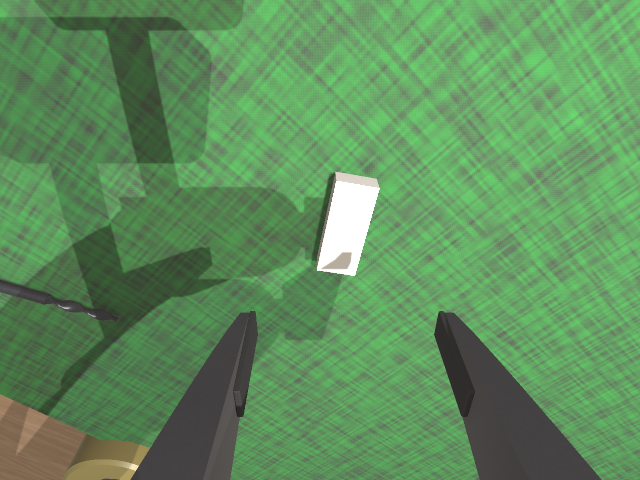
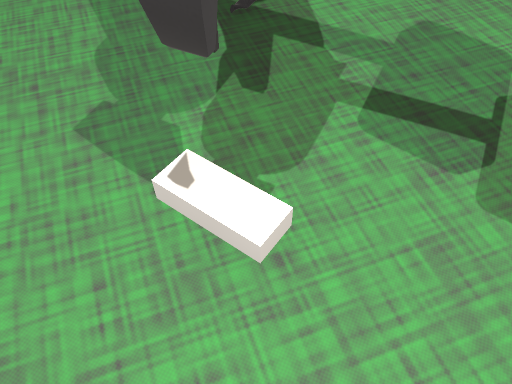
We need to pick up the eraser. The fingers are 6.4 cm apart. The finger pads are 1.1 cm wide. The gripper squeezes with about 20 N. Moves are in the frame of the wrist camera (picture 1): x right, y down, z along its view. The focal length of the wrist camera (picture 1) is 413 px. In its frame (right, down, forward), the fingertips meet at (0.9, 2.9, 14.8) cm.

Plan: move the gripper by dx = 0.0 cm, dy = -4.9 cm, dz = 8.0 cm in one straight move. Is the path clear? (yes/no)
yes
